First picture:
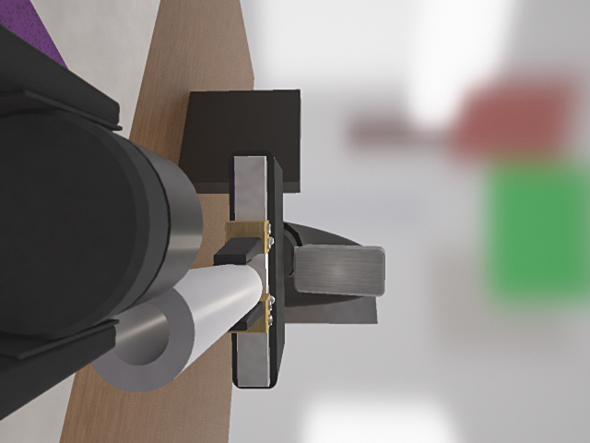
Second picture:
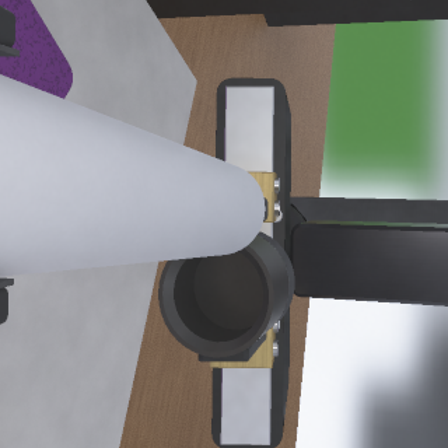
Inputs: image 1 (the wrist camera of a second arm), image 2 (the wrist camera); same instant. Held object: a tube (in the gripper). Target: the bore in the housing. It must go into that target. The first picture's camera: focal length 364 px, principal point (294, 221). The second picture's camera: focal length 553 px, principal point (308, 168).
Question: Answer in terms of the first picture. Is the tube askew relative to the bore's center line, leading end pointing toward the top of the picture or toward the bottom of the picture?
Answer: Up
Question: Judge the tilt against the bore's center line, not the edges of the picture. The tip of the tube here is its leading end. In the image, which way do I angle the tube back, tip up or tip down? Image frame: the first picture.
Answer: Tip down
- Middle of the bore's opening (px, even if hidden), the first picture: (125, 224)
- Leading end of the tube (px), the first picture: (139, 333)
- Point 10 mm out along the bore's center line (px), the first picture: (149, 225)
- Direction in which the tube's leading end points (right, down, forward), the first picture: [-0.05, -0.09, -1.00]
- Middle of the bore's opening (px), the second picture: (214, 295)
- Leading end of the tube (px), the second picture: (221, 209)
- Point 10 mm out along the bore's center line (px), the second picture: (198, 303)
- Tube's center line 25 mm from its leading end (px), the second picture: (178, 203)
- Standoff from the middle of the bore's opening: 1.9 mm
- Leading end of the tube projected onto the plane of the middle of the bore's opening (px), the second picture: (223, 208)
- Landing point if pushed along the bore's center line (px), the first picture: (134, 336)
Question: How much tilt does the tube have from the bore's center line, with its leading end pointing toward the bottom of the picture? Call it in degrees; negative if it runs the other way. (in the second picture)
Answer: +4
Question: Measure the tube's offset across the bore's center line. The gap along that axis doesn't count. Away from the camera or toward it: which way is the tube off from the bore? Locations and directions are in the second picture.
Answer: toward
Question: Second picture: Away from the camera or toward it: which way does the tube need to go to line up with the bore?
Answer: away
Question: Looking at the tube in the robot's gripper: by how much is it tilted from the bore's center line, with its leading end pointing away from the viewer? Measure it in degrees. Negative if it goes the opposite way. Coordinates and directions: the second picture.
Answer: +1
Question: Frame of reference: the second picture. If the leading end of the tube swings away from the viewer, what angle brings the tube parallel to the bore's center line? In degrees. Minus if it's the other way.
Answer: -1
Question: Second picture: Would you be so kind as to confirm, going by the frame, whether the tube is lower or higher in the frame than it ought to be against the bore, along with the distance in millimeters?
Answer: Higher, 19.9 mm
